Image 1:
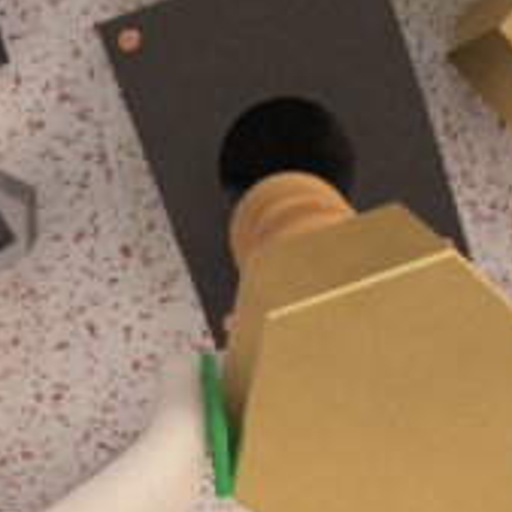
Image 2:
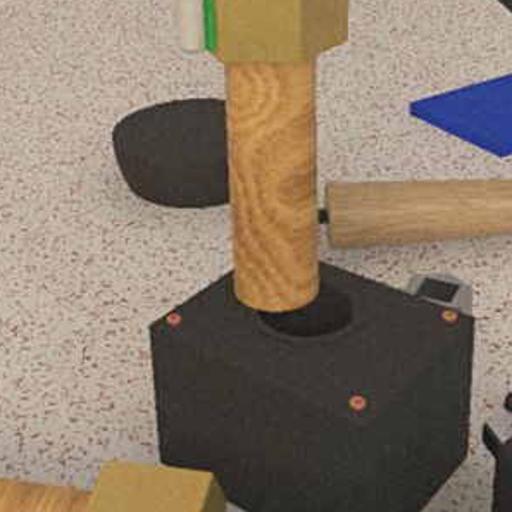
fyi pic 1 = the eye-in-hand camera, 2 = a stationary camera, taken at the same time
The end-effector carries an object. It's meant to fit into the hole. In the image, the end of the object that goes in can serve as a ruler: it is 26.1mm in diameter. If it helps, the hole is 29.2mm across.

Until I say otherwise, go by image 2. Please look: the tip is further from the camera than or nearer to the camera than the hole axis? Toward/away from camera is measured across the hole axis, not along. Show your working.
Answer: Tip at (276, 287), hole at (306, 308)
Gap along the axis ≈ 0.1 mm
Pushed straight in, it lands at (276, 287)
Its miss has a component of 20.9 px further from the camera
Scale that way ≈ 1.81 px/mm
Offset = 20.9 / 1.81 = 11.5 mm
Answer: Further
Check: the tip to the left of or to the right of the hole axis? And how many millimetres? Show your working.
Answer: Tip at (276, 287), hole at (306, 308)
Gap along the axis ≈ 0.1 mm
Pushed straight in, it lands at (276, 287)
Its miss has a component of 29.2 px to the left
Scale that way ≈ 3.29 px/mm
Offset = 29.2 / 3.29 = 8.9 mm
Answer: 8.9 mm left
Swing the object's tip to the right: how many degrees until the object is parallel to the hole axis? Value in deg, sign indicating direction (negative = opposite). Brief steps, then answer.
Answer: Tip at (276, 287)
50 mm back along its center line: (272, 140)
If it were straight, that would be at (272, 140)
The difference has a component of 0.0 px to the right
At about 3.42 px/mm, that's 0.0 / 3.42 = 0.0 mm
Its rear end leans asin(0.0 / 50) = 0° that way
Answer: 0
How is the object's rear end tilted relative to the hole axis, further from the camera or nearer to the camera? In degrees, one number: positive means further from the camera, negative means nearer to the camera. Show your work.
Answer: If it were straight, the object would be seen about 58° from end-on
It's seen about 58° from end-on
Its rear end leans 58 - 58 = 0°
Answer: 0
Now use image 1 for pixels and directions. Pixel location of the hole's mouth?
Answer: (287, 165)
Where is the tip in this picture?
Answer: (291, 233)
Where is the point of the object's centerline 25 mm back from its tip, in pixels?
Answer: (307, 260)
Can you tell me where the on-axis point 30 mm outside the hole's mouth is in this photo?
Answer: (307, 189)
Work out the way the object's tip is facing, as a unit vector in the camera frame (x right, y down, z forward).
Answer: [0.03, -0.29, 0.96]
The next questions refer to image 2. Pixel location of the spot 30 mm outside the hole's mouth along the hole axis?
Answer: (304, 219)
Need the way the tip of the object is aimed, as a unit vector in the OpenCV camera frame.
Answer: [0.04, 0.93, 0.37]
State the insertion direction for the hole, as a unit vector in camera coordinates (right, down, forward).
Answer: [0.04, 0.93, 0.37]
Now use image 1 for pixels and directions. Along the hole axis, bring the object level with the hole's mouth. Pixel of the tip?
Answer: (291, 233)
